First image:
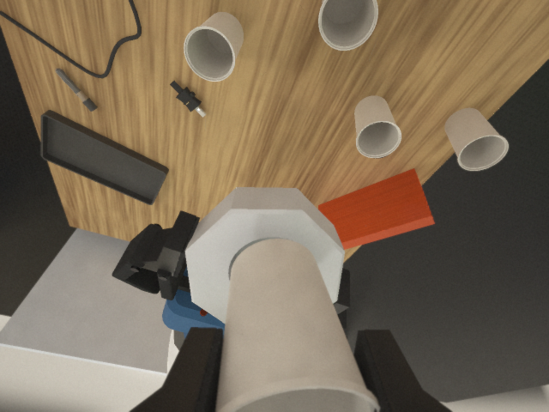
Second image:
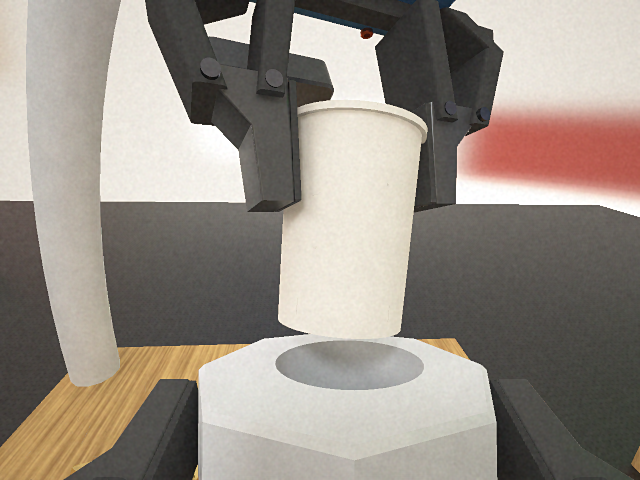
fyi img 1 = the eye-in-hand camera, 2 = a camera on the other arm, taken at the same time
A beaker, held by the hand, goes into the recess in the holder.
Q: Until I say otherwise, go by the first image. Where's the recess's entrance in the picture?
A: (272, 274)

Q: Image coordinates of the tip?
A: (274, 274)

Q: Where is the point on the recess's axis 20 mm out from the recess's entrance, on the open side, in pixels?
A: (273, 305)

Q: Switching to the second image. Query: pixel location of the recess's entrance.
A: (348, 359)

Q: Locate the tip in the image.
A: (338, 321)

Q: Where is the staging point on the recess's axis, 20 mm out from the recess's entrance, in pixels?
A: (348, 292)

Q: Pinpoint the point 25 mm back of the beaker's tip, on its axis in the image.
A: (345, 243)

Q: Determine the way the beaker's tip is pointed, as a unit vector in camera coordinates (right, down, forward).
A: [-0.08, 1.00, -0.02]

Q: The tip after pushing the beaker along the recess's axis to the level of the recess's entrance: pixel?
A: (338, 352)

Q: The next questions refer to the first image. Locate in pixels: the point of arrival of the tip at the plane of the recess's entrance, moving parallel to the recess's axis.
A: (274, 261)

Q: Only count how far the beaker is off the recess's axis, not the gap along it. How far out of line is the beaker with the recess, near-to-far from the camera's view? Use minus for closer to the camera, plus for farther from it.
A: -8.0 mm

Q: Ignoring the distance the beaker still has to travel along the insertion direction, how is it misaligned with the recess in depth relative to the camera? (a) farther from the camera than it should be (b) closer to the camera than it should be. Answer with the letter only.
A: b

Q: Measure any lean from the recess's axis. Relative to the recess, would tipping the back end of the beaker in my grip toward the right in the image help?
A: No

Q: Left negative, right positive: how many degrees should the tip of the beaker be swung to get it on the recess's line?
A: 4°

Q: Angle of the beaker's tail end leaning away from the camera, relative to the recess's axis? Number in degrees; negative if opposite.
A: 3

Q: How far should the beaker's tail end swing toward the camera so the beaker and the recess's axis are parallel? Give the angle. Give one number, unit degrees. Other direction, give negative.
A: 3

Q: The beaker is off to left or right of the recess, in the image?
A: Right

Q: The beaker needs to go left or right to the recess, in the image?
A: Left
